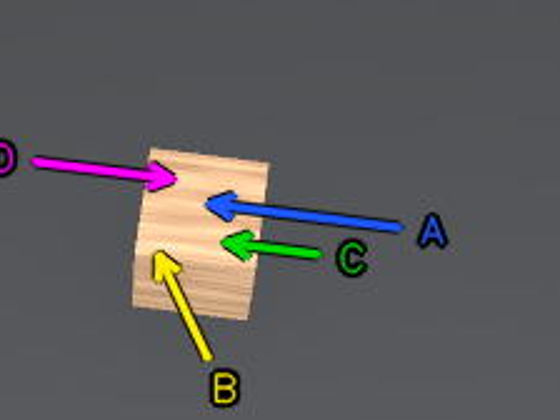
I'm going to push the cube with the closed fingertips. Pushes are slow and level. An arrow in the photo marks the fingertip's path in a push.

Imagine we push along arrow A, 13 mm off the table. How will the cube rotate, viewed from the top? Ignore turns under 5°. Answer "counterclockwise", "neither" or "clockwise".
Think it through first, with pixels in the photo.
The push goes from (397, 227) to (211, 204).
In the photo, it goes mostly left.
The center of mass is at (199, 235). Projected to the push's height, it's at (198, 243).
The push's line passes above the center of mass.
Pushing left, above the center of mass, turns it counterclockwise.
Answer: counterclockwise
